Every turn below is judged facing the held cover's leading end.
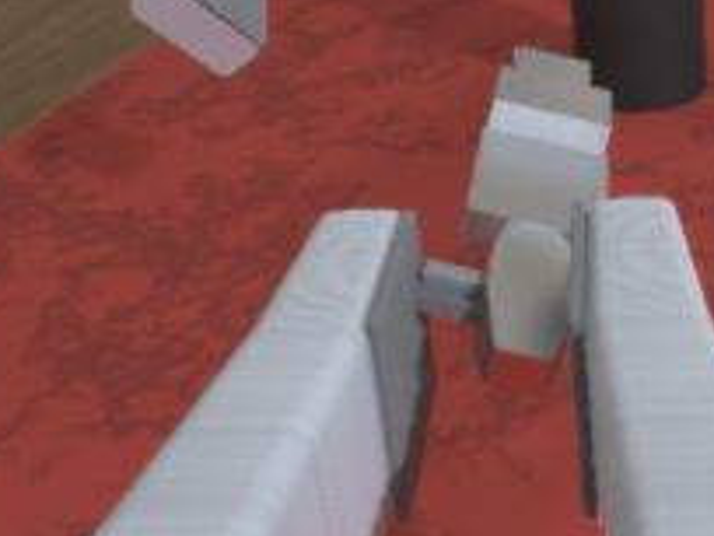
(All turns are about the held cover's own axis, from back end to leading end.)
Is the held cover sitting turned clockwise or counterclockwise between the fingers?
counterclockwise
